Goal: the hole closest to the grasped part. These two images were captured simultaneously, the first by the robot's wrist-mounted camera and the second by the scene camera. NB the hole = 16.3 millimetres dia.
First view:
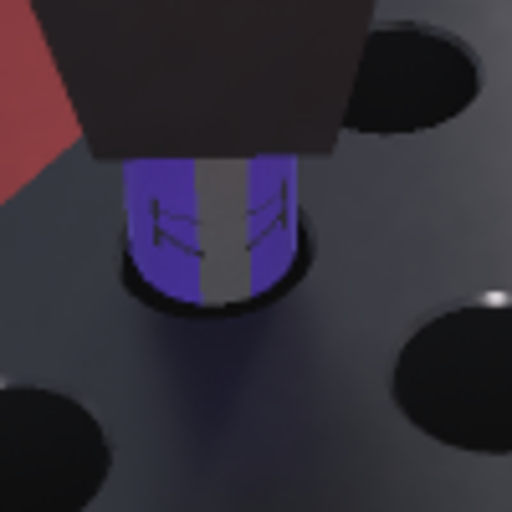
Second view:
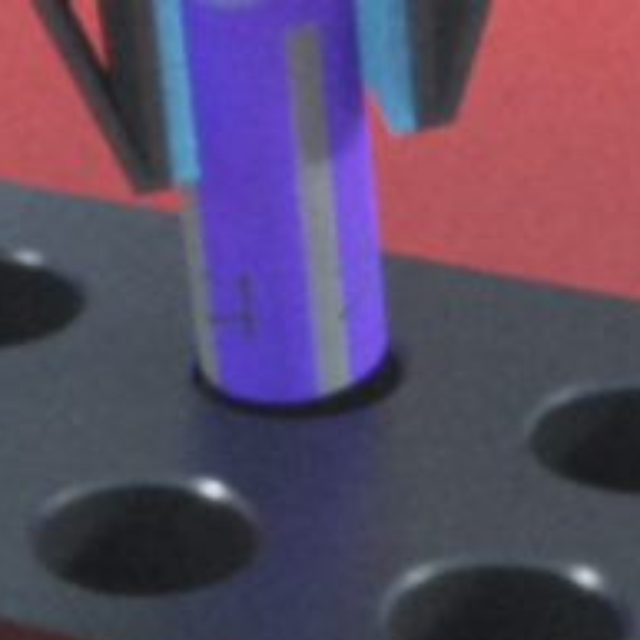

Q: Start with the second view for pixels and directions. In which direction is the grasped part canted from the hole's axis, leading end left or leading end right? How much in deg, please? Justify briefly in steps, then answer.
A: Leading end at [292, 351]
20 mm back along its center line: [269, 136]
If it were straight, that would be at [299, 122]
The difference has a component of 29.1 px left
At about 13.47 px/mm, that's 29.1 / 13.47 = 2.2 mm
Its top leans asin(2.2 / 20) = 6° that way, so its leading end points right
So: 6° right
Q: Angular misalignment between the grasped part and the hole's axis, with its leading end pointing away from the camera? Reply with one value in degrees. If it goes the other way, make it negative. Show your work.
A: If it were straight, the grasped part would be seen about 61° from end-on
It's seen about 55° from end-on
Its top leans 61 - 55 = 6° toward the camera, so its leading end points away from the camera
So: 6
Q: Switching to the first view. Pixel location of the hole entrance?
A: [215, 248]
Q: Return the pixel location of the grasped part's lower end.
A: [213, 241]
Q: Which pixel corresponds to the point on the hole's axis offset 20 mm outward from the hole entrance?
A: [191, 63]
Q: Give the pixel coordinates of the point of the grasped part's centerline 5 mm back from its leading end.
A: [212, 203]
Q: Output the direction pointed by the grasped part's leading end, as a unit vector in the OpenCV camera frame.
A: [0.01, 0.68, 0.73]
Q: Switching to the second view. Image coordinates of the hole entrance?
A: [296, 363]
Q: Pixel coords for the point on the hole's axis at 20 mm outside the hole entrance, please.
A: [304, 134]
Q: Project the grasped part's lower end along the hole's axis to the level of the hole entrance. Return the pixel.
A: [291, 363]
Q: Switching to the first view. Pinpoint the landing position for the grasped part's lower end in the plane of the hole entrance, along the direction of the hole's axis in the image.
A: [215, 251]
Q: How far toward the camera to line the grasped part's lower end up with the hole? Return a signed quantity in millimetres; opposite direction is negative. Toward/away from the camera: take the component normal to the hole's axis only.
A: -0.4
